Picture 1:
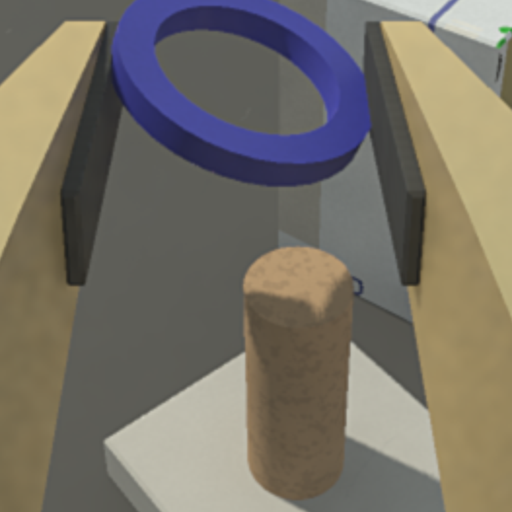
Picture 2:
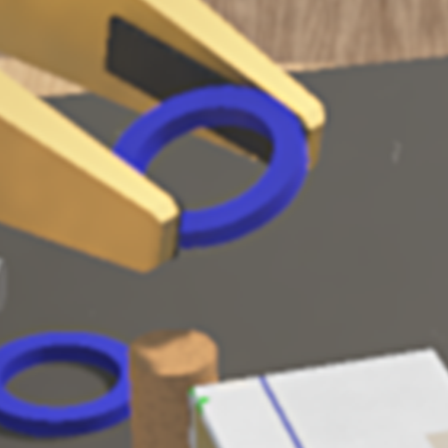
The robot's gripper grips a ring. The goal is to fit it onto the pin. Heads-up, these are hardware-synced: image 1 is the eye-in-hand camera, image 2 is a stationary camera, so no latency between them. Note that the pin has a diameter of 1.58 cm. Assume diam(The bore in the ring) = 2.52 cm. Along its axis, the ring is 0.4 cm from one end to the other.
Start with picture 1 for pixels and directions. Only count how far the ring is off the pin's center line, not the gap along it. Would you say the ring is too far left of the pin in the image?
Yes
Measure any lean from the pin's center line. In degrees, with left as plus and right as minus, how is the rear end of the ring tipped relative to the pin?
-20°
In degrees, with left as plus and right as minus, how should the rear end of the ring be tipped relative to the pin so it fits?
+20°
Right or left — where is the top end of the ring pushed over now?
It is pushed over to the right.
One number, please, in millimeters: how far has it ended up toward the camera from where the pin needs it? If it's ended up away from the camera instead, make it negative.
-3.6 mm
